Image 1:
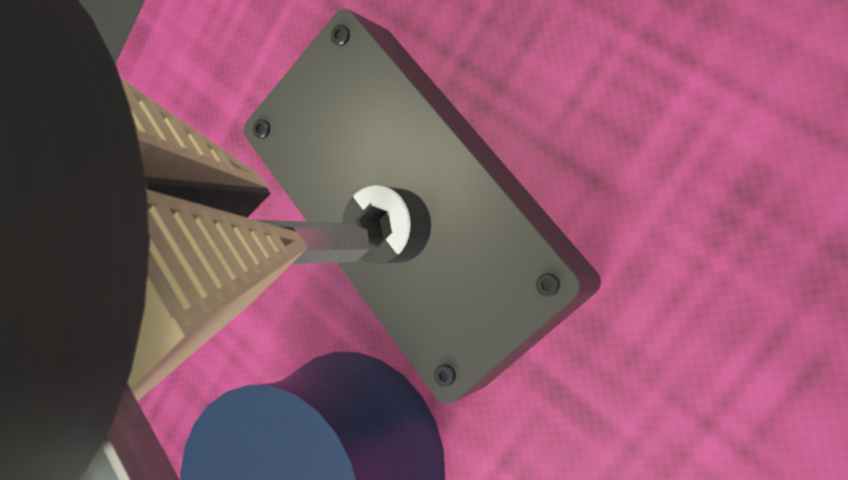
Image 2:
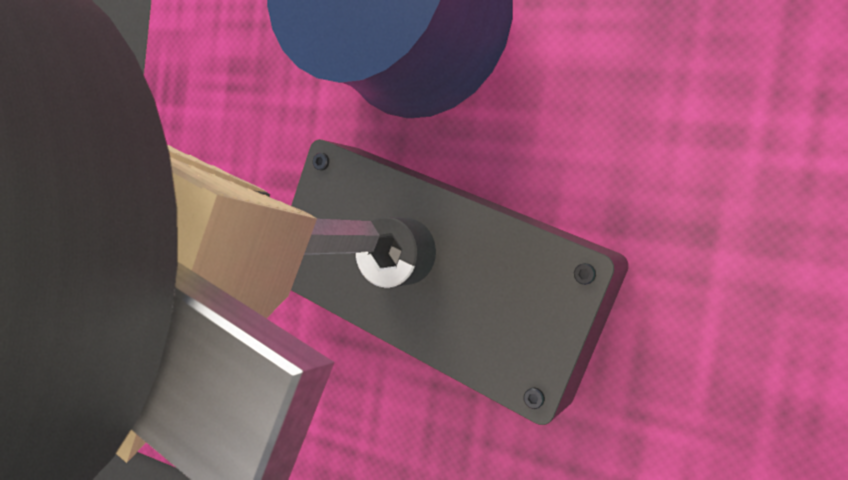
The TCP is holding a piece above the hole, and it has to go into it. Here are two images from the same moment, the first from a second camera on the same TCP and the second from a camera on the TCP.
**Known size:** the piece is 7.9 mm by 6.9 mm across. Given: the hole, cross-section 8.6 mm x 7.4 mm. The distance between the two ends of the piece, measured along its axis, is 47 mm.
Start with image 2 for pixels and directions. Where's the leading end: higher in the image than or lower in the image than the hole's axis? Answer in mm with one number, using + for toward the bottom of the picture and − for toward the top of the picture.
-4

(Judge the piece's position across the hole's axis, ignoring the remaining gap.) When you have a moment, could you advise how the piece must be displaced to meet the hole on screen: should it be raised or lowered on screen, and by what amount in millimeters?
Lowered, 4 mm

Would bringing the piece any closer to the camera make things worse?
No

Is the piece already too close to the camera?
No

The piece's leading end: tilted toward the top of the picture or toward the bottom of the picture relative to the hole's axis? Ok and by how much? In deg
0°
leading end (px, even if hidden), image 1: (355, 242)
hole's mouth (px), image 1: (374, 224)
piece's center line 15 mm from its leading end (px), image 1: (312, 242)
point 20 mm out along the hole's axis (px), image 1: (320, 222)
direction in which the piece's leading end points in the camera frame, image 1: [0.45, 0.00, 0.89]
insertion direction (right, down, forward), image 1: [0.45, 0.00, 0.89]
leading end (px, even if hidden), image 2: (365, 237)
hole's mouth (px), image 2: (384, 252)
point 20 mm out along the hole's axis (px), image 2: (337, 253)
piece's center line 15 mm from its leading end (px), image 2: (327, 236)
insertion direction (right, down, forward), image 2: [0.45, 0.00, 0.89]
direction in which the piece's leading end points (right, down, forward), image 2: [0.45, 0.00, 0.89]
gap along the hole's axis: 7 mm
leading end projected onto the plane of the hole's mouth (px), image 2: (380, 237)
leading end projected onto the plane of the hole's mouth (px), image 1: (372, 242)
